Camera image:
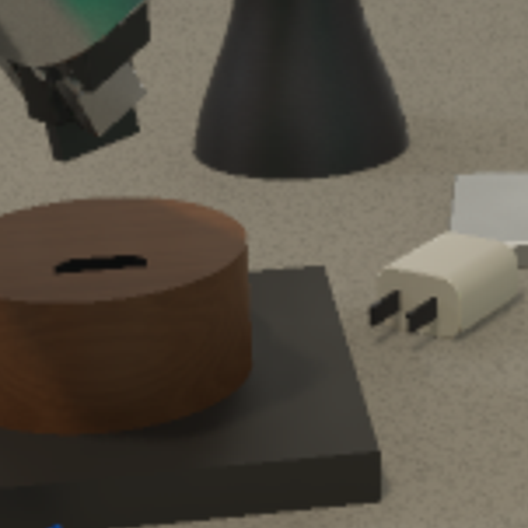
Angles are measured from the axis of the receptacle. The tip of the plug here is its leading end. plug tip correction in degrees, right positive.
-9
